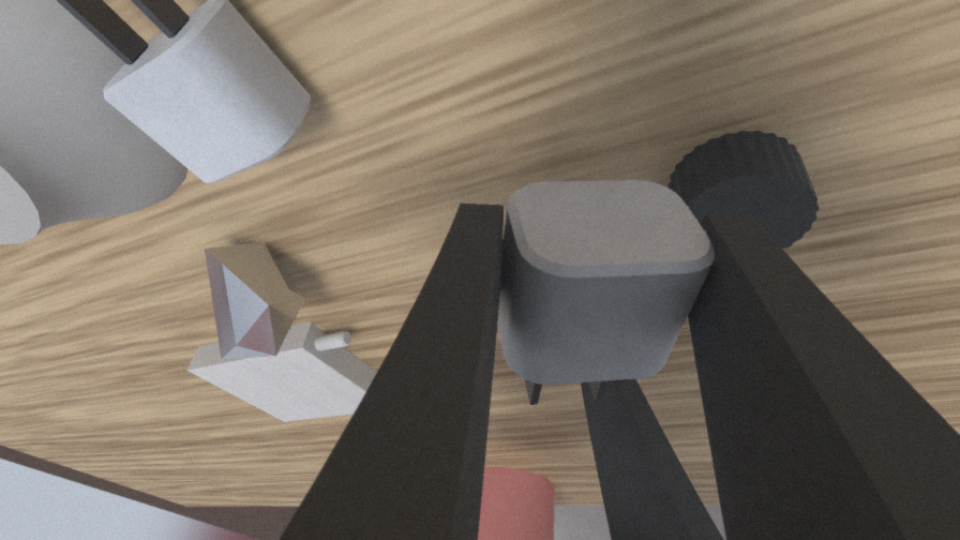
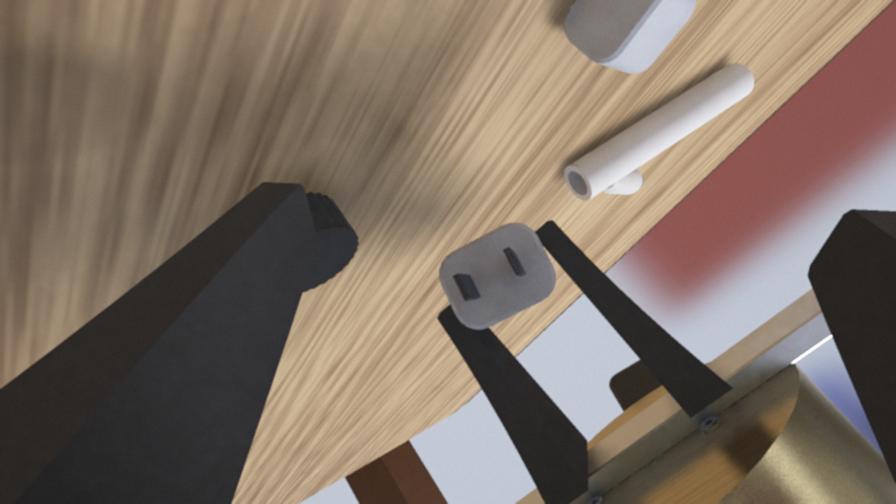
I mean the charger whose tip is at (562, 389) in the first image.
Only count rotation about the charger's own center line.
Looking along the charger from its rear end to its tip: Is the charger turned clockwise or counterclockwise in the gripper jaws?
Counterclockwise
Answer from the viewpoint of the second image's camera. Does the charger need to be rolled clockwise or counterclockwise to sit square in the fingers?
Counterclockwise
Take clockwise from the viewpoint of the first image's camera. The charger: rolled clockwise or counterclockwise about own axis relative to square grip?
Counterclockwise
